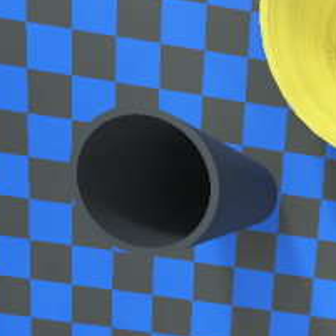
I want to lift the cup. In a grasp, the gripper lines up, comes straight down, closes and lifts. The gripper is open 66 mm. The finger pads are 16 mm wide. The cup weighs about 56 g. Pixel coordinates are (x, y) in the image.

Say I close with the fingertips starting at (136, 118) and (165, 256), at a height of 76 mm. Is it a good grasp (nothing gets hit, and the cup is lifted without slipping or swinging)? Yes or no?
Yes
